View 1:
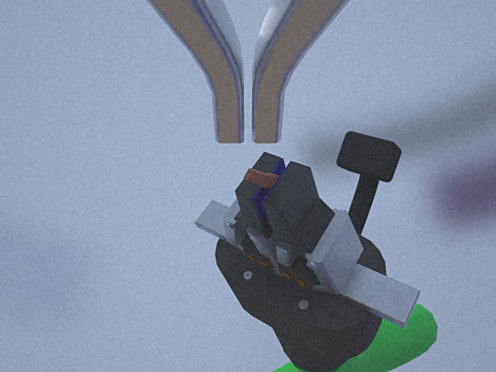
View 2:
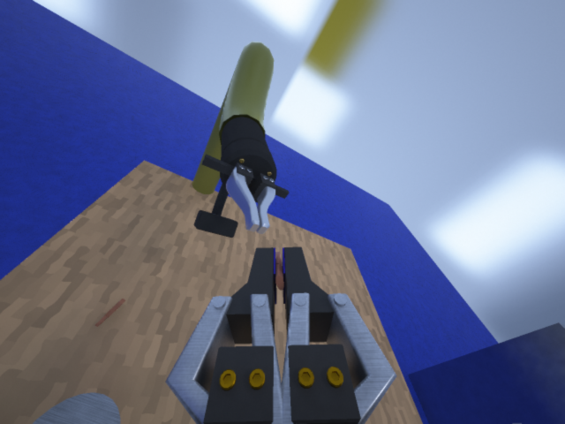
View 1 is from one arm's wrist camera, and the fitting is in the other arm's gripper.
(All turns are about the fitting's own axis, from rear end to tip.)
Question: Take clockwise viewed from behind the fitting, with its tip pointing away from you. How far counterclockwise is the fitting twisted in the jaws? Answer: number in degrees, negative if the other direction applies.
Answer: 13
